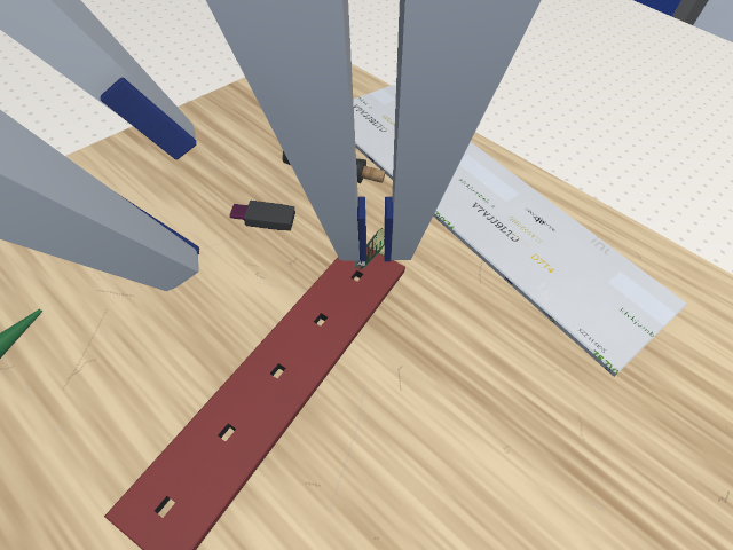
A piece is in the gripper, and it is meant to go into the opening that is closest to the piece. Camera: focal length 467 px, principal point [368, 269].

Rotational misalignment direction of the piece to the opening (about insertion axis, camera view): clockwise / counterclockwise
counterclockwise

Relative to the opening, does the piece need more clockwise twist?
Yes.

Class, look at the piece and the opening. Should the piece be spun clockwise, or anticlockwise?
clockwise

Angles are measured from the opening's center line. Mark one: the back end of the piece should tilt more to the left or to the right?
left

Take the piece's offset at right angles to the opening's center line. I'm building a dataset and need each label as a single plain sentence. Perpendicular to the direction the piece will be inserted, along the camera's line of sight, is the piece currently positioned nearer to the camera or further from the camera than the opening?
It is positioned nearer to the camera.

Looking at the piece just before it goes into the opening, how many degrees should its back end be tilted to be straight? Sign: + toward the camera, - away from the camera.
-18.9°
